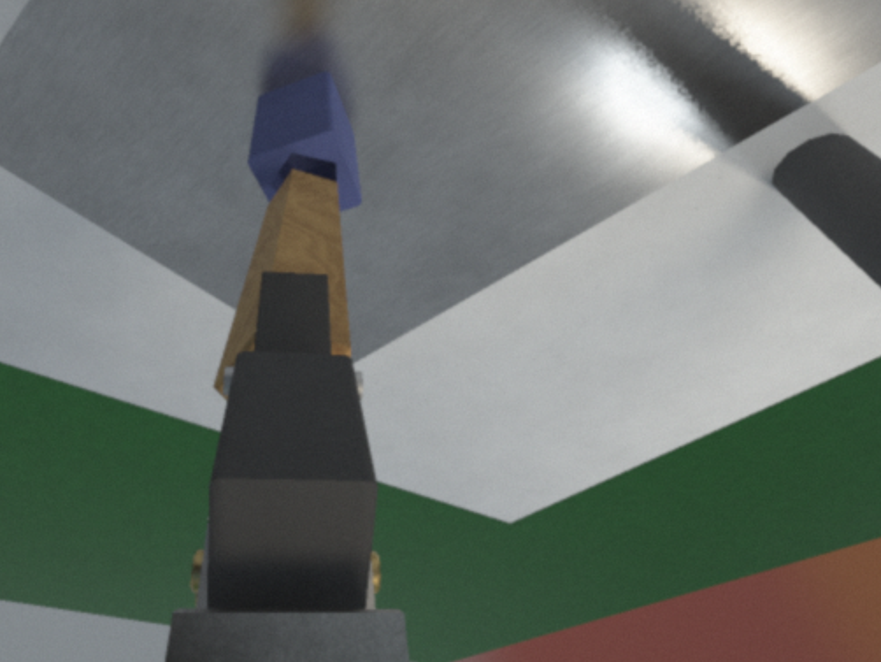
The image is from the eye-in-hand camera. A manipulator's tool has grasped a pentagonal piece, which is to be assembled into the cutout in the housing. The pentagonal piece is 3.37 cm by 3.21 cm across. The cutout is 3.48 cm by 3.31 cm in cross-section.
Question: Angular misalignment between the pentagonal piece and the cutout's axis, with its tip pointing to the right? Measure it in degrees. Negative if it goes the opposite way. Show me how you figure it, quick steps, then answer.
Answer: Tip at (306, 204)
50 mm back along its center line: (302, 246)
If it were straight, that would be at (305, 281)
The difference has a component of 3.4 px to the left
At about 2.6 px/mm, that's 3.4 / 2.6 = 1.3 mm
Its rear end leans asin(1.3 / 50) = 1° that way, so its tip points to the right
Answer: +1
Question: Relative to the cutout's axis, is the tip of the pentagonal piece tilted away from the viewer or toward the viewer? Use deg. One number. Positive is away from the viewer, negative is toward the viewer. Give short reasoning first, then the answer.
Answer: Tip at (306, 204)
50 mm back along its center line: (302, 246)
If it were straight, that would be at (305, 281)
The difference has a component of 30.8 px toward the viewer
At about 1.88 px/mm, that's 30.8 / 1.88 = 16.4 mm
Its rear end leans asin(16.4 / 50) = 19° that way, so its tip points away from the viewer
Answer: +19
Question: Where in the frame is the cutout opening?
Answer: (306, 183)
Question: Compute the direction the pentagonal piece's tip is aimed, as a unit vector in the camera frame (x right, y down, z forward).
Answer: [0.00, -0.39, 0.92]
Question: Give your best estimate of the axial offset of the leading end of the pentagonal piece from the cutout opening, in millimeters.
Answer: 16.4 mm
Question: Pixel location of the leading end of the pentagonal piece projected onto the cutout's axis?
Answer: (306, 203)
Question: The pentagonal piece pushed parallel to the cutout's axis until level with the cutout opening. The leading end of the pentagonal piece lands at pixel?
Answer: (306, 183)
